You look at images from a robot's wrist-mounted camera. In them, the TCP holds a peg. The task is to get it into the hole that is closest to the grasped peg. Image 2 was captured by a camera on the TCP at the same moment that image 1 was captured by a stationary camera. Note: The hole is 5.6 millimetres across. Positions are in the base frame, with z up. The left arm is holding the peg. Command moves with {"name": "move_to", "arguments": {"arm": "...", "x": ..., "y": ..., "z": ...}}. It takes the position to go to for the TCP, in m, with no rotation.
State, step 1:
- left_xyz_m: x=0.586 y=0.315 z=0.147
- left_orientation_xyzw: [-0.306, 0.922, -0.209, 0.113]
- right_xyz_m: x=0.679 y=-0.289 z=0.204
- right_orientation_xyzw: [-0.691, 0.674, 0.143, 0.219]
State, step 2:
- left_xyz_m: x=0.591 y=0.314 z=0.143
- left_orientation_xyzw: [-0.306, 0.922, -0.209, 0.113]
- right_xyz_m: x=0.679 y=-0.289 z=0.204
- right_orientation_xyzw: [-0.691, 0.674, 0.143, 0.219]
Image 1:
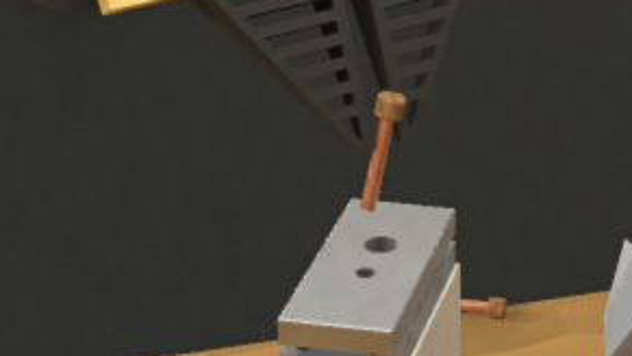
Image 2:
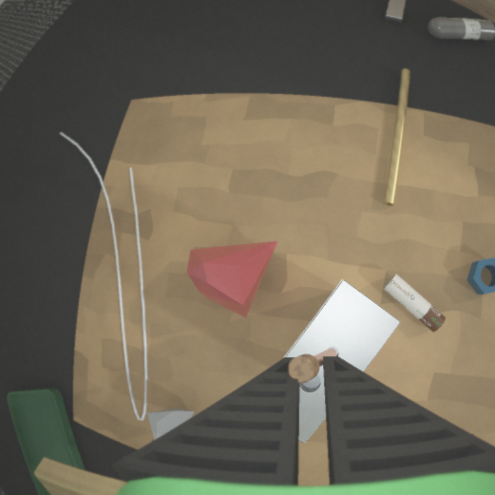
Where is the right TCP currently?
x=0.679 y=-0.289 z=0.204
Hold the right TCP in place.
{"name": "move_to", "arguments": {"arm": "right", "x": 0.679, "y": -0.289, "z": 0.204}}
